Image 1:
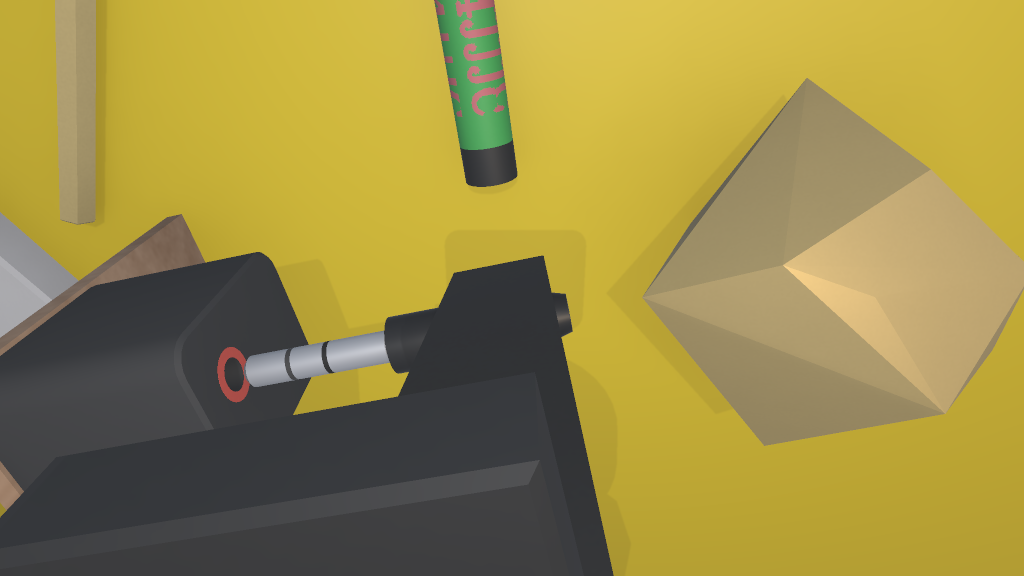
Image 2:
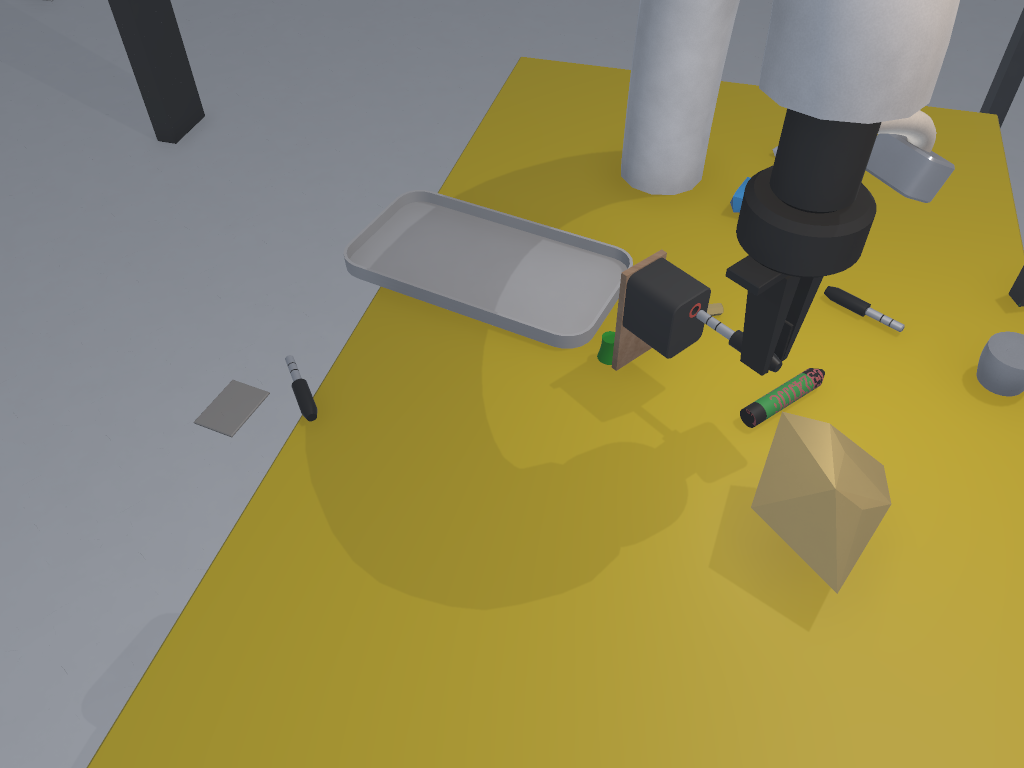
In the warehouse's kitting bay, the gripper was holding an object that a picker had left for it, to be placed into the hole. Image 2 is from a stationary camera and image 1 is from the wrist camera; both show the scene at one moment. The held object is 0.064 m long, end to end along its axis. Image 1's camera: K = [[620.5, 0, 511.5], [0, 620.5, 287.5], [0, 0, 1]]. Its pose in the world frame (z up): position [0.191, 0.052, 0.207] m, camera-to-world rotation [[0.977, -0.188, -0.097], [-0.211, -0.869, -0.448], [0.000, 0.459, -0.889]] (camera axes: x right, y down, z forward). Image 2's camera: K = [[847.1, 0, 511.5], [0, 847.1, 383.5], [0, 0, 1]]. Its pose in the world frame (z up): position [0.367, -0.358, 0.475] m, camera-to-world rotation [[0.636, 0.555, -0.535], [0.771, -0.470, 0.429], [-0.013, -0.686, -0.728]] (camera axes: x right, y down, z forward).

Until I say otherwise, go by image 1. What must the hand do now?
It's lined up and straight, so slide it straight in.
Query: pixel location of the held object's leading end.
(250, 372)
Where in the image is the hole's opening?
(234, 374)
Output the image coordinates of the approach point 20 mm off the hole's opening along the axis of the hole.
(329, 356)
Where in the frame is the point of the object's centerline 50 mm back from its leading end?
(494, 326)
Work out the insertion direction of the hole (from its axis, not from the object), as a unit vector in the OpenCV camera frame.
[-0.98, 0.19, 0.10]
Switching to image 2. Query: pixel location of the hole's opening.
(695, 310)
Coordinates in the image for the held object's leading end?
(698, 313)
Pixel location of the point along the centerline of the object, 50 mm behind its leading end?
(759, 354)
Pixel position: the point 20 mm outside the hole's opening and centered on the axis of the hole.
(718, 326)
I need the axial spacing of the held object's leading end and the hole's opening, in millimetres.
3 mm
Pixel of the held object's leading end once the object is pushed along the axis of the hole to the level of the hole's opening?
(694, 310)
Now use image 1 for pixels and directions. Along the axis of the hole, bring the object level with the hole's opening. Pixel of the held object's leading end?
(235, 374)
